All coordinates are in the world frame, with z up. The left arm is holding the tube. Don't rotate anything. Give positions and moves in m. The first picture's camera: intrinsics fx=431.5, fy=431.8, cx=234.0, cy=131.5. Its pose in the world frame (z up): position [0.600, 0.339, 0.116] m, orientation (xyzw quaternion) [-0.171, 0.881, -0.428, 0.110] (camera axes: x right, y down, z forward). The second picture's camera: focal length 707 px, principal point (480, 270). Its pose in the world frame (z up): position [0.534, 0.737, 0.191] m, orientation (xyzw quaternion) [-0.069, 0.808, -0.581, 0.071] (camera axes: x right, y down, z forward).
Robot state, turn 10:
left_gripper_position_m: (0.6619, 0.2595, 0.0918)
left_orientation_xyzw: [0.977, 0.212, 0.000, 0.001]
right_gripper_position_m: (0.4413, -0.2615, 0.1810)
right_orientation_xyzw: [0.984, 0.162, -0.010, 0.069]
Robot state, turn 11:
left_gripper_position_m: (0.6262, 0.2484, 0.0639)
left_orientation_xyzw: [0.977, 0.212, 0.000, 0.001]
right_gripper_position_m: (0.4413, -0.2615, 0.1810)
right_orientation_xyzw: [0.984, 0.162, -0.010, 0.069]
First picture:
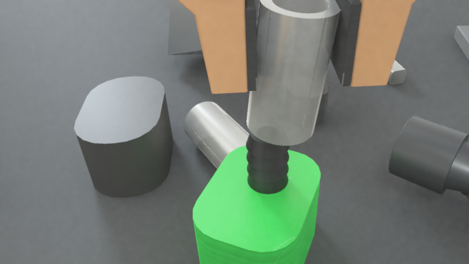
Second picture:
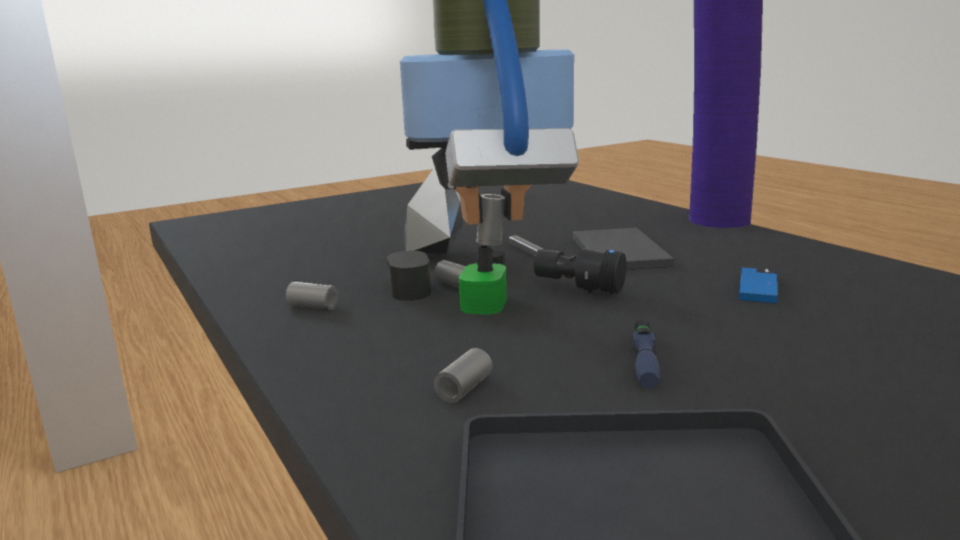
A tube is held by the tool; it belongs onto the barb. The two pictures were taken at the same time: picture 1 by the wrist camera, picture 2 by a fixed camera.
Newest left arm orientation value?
[0.977, 0.212, 0.000, 0.001]
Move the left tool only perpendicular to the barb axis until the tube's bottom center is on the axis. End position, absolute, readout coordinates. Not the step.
(0.6295, 0.2490, 0.0639)
